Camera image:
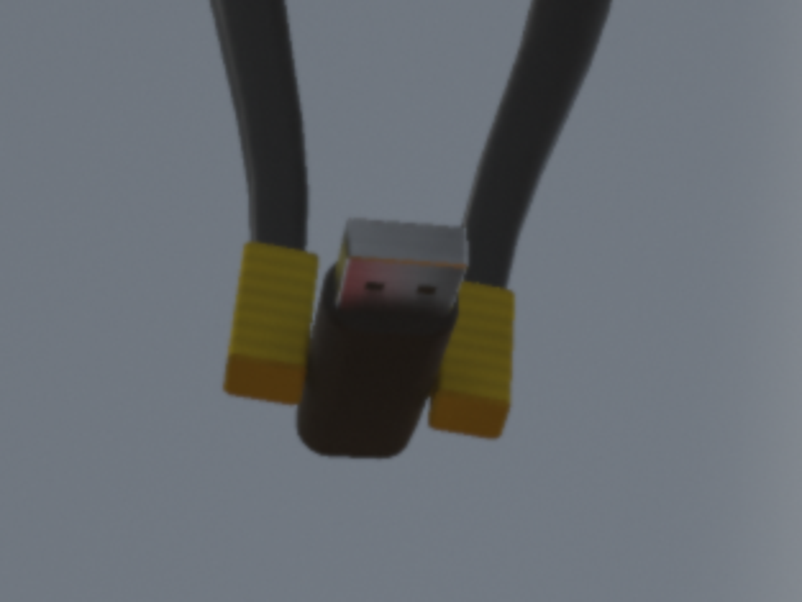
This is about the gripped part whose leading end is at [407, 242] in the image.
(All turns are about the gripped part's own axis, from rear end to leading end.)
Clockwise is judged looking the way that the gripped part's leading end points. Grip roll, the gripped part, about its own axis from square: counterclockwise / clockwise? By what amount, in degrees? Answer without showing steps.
clockwise, 7.3°
